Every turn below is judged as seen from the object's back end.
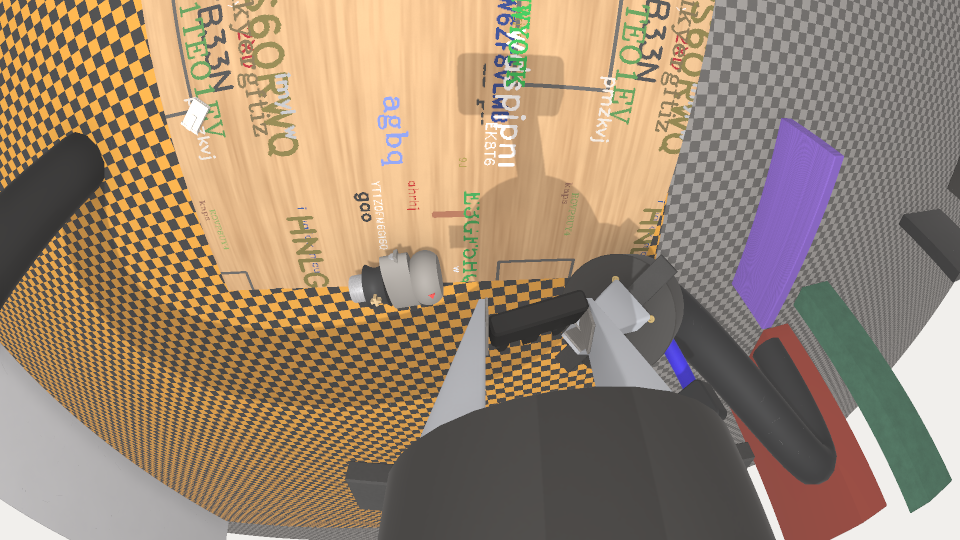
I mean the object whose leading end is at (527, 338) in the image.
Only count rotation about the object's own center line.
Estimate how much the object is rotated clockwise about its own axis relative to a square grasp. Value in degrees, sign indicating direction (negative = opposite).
-16
